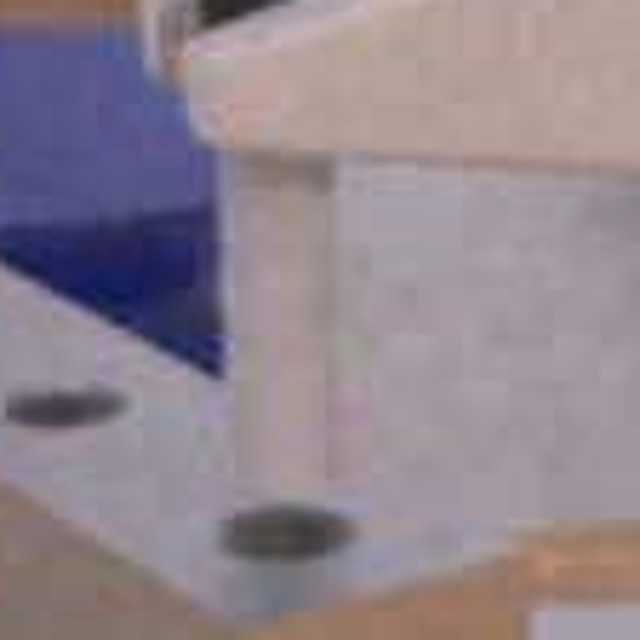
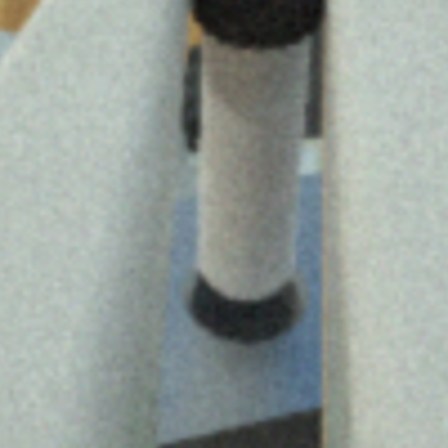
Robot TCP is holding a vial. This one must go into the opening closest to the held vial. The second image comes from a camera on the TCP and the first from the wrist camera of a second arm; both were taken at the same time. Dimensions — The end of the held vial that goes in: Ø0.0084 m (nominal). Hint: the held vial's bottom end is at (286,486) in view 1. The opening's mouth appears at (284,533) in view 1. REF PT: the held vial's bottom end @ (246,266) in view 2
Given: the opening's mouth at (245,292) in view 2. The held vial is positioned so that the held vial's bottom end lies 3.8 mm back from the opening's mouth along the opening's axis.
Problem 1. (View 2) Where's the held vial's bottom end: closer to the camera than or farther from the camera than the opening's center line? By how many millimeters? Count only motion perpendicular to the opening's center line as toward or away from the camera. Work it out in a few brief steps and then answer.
View 2: lower end at (246,266), opening at (245,292)
View 1: lower end at (286,486), opening at (284,533)
Let g be the gap along the axis, d the offset away from view 2's camera, and s the offset to the right in view 2
s ≈ 0.0 mm
In view 2 it looks 2.3 mm out along the axis: 0.64 g + 0.77 d = 2.3
In view 1 it looks 3.5 mm out along the axis: 0.93 g - 0.08 d + 0.37 s = 3.5
Solving: g = 3.8 mm, d = -0.1 mm
Answer: closer, 0.1 mm
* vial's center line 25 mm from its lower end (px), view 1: (276,162)
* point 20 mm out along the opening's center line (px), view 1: (277,280)
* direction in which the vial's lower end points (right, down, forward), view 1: [0.02, 0.92, 0.39]
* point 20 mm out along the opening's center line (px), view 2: (250,132)
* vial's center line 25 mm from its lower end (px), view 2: (255,55)
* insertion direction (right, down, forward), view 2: [0.02, 0.79, 0.61]
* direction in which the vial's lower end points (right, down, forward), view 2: [0.01, 0.79, 0.61]
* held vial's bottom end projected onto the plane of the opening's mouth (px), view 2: (245,294)
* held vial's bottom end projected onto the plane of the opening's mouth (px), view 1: (287,533)
